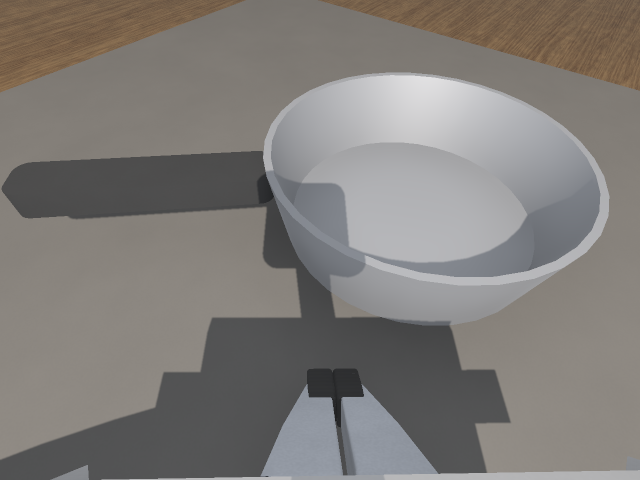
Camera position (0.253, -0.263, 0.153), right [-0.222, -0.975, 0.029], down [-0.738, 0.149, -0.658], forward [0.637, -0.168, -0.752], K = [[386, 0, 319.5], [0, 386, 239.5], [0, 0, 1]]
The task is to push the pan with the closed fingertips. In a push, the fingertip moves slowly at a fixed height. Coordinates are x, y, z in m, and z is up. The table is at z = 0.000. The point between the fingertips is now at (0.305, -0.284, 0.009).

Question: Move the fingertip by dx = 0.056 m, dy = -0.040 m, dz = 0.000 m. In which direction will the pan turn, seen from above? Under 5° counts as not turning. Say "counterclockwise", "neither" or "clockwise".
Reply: neither
